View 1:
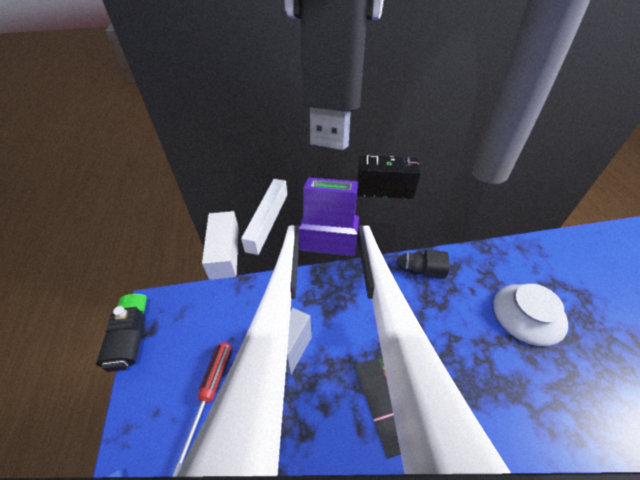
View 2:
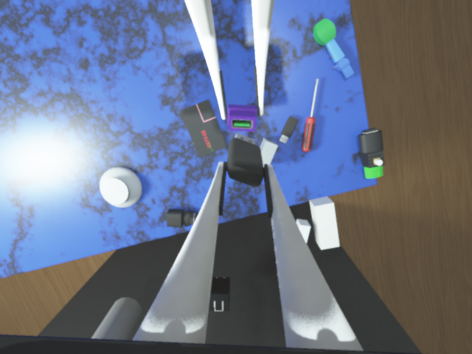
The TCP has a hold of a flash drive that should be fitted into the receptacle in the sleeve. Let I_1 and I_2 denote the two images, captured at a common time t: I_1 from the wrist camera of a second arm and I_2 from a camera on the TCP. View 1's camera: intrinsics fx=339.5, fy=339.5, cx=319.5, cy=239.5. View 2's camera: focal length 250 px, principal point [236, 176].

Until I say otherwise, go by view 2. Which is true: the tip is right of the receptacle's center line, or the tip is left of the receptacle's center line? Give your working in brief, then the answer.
Tip at [244, 139], receptacle at [242, 124]
Gap along the axis ≈ 11.2 mm
Pushed straight in, it lands at [244, 132]
Its miss has a component of 2.4 px right
Scale that way ≈ 1.56 px/mm
Offset = 2.4 / 1.56 = 1.5 mm
Final answer: Right

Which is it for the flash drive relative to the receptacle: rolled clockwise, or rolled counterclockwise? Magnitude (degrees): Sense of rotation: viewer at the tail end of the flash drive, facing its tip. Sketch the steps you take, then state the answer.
Across its tip, its midline runs from [235, 135] to [253, 142]
Matched to the receptacle, that would run from [234, 138] to [254, 139]
So it's rolled about 19° clockwise
Final answer: Clockwise, 19°

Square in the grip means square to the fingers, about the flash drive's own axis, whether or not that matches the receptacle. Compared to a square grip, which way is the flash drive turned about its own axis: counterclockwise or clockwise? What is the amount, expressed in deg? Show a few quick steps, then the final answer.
Across its tip, its midline runs from [235, 135] to [253, 142]
Square in the fingers, that would run from [234, 138] to [254, 139]
So it's rolled about 19° clockwise
Final answer: Clockwise, 19°

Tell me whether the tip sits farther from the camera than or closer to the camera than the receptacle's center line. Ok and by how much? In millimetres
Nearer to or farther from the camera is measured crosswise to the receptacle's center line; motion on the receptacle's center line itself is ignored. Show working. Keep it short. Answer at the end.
View 2: tip at [244, 139], receptacle at [242, 124]
View 1: tip at [329, 145], receptacle at [331, 184]
Let g be the gap along the axis, d the offset away from view 2's camera, and s the offset to the right in view 2
s ≈ 1.5 mm
In view 2 it looks 9.1 mm out along the axis: 0.32 g + 0.95 d - 0.01 s = 9.1
In view 1 it looks 12.7 mm out along the axis: 0.92 g + 0.39 d + 0.02 s = 12.7
Solving: g = 11.3 mm, d = 5.8 mm
Final answer: Farther, 5.8 mm

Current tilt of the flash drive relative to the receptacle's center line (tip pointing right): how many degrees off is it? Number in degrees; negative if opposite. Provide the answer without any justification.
0

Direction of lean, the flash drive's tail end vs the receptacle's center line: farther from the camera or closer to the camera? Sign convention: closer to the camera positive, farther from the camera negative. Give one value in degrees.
0
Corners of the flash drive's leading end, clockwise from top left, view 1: [309, 144], [316, 141], [348, 146], [343, 150]
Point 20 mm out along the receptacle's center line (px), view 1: [334, 122]
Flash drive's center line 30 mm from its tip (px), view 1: [332, 39]
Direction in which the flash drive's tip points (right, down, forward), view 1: [-0.02, 0.85, 0.53]
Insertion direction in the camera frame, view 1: [-0.02, 0.84, 0.53]
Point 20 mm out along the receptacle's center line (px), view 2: [241, 135]
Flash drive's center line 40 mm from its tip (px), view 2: [245, 171]
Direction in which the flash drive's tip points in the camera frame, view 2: [0.02, -0.51, 0.86]
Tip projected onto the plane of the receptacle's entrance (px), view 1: [327, 177]
